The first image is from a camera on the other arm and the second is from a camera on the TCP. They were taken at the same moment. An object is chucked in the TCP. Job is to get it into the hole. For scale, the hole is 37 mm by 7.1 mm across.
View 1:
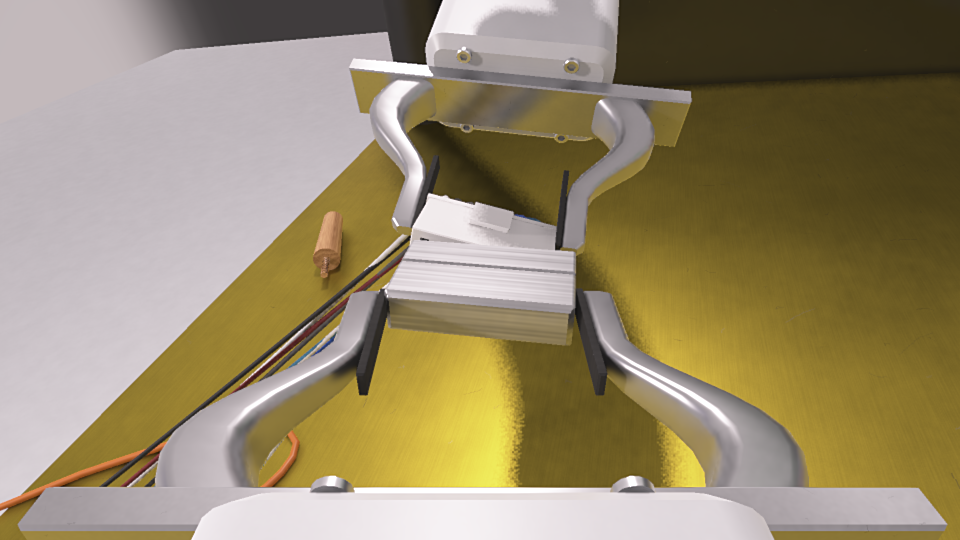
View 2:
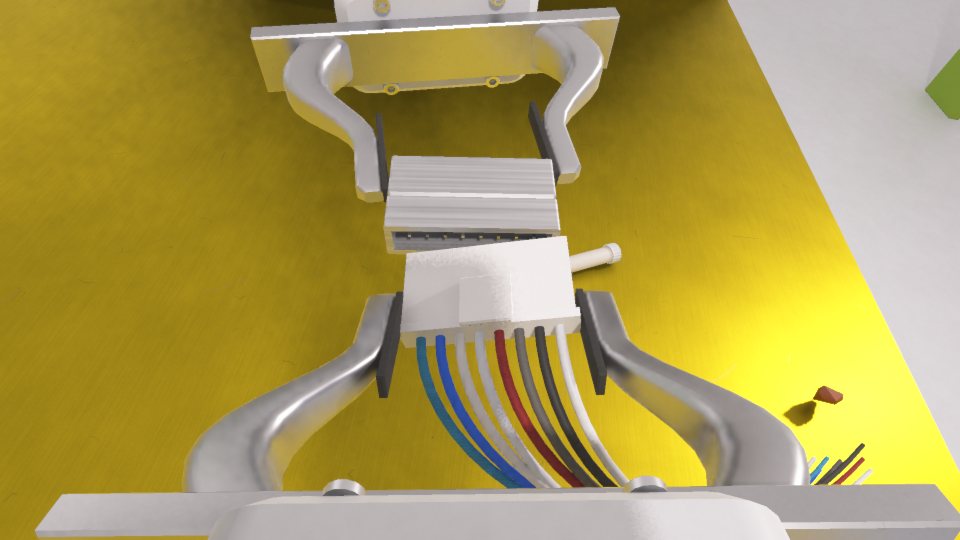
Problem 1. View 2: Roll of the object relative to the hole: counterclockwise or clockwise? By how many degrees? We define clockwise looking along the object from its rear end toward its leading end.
12 deg counterclockwise
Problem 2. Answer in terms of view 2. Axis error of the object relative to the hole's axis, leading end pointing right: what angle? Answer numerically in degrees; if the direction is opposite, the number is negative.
0
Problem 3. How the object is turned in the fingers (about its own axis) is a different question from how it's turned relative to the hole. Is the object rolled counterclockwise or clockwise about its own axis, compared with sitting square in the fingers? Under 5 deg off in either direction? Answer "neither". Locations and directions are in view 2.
Counterclockwise
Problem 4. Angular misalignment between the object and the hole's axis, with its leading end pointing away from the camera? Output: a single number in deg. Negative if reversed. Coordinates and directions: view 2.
0
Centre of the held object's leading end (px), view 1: (479,257)
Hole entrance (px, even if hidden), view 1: (492,264)
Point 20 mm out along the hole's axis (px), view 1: (501,228)
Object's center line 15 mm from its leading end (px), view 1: (488,230)
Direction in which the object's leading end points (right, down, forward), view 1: [-0.15, 0.51, -0.85]
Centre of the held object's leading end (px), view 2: (487,252)
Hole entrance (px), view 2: (472,242)
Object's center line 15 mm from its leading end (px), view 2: (488,308)
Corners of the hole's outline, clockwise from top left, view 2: (391,231), (552,233), (548,252), (394,249)
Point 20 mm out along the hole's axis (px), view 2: (472,315)
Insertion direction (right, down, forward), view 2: [-0.01, -0.82, 0.57]
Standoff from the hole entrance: 0.30 cm
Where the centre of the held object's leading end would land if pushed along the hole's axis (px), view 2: (487,242)
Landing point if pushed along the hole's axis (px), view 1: (478,262)
